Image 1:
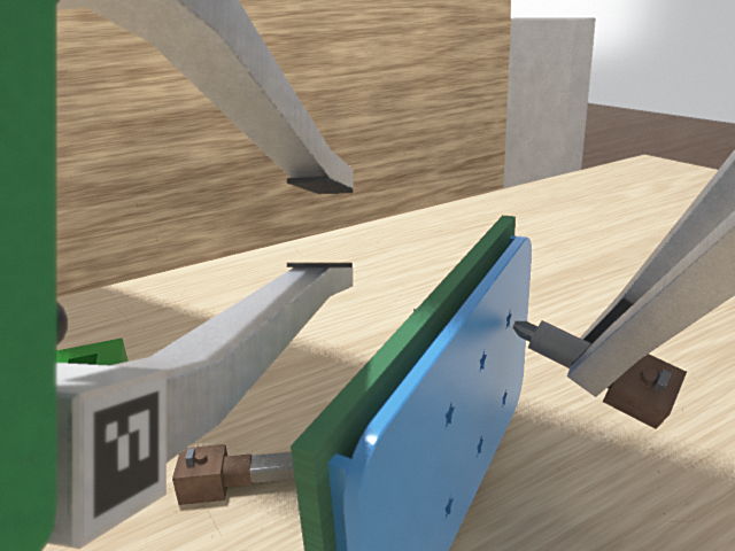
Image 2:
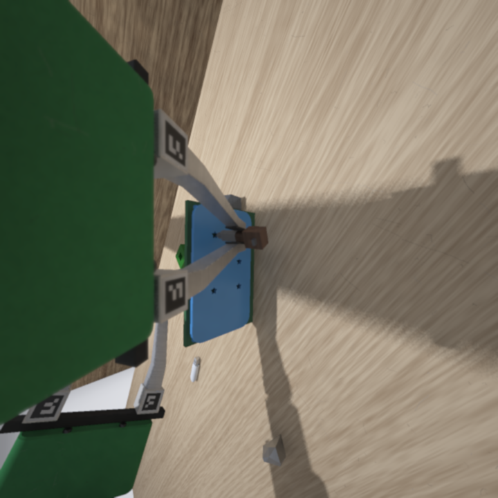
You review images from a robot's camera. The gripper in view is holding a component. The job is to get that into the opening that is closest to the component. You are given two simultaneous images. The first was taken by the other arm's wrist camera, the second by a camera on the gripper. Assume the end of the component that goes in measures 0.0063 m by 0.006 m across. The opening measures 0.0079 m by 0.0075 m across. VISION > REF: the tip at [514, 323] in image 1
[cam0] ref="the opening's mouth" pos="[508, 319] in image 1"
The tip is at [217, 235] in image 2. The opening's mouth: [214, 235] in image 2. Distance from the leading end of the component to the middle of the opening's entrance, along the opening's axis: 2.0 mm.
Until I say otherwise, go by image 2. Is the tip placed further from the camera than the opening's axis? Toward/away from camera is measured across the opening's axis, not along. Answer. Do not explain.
yes
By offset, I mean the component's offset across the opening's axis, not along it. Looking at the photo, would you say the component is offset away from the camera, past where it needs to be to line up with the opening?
Yes
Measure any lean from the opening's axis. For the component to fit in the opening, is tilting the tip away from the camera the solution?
Yes
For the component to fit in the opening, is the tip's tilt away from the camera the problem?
No
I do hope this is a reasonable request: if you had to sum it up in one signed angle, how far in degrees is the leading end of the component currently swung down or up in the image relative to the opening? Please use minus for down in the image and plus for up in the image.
+5°
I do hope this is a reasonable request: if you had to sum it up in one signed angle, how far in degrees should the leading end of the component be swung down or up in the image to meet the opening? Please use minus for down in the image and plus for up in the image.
-5°
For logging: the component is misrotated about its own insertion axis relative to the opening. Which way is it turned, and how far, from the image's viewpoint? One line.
counterclockwise 27 degrees
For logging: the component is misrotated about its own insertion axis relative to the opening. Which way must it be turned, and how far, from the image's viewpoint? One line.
clockwise 27 degrees
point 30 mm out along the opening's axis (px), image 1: [599, 337]
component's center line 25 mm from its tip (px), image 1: [583, 357]
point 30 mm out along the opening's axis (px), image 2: [233, 234]
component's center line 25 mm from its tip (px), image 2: [237, 236]
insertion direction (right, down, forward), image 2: [-0.69, -0.03, 0.72]
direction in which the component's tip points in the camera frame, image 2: [-0.86, -0.09, 0.50]
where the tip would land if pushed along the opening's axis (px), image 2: [215, 235]
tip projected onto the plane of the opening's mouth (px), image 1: [508, 322]
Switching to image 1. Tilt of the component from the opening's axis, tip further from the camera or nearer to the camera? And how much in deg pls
5 degrees nearer
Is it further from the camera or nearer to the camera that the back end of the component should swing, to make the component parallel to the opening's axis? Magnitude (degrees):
5 degrees nearer
